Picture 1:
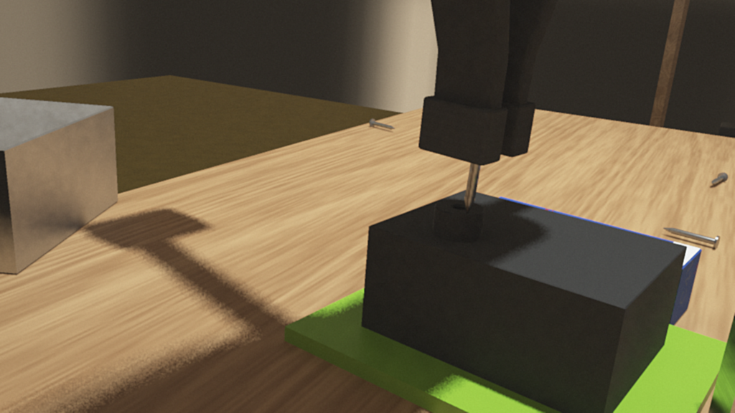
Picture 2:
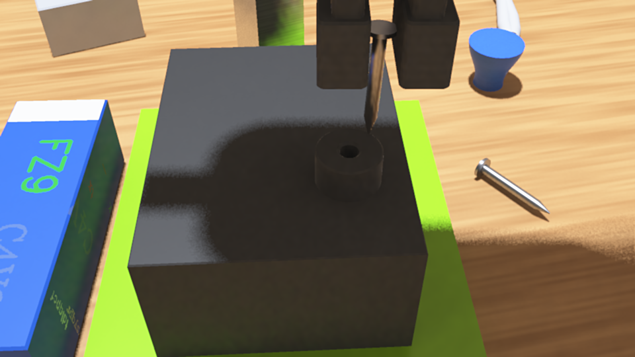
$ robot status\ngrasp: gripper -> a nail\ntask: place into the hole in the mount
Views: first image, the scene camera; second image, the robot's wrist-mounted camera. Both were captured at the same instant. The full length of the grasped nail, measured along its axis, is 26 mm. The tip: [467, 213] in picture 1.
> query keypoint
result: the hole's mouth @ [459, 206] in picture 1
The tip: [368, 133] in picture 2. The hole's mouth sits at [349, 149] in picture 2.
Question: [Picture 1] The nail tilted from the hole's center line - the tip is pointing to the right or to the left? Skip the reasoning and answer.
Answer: left
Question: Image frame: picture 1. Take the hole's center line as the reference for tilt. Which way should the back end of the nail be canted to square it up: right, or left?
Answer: It should be canted left.
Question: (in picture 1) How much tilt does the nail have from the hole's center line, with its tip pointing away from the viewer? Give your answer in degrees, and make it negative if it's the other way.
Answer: 4.9
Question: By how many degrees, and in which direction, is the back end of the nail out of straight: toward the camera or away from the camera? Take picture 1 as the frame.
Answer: 4.9°, toward the camera
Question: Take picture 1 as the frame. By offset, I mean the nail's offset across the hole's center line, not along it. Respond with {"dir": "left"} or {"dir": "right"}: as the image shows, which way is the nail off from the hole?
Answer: {"dir": "right"}
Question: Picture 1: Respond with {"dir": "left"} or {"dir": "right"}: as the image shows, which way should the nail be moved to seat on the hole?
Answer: {"dir": "left"}
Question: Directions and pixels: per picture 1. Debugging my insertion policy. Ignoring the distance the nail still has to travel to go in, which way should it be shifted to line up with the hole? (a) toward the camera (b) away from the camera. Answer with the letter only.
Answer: b
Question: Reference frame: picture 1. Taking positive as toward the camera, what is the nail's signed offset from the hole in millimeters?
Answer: +7 mm
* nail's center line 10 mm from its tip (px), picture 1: [472, 182]
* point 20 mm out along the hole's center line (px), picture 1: [467, 143]
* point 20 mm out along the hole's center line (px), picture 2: [352, 75]
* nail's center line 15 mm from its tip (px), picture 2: [375, 76]
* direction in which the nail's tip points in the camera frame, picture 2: [-0.05, 0.77, 0.64]
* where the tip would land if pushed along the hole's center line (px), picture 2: [368, 133]
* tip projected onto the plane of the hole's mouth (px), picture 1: [467, 214]
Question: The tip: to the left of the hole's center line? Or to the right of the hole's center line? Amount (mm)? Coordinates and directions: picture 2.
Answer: 4 mm right
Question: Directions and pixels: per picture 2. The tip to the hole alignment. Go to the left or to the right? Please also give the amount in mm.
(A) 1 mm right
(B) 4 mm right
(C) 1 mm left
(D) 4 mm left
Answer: D
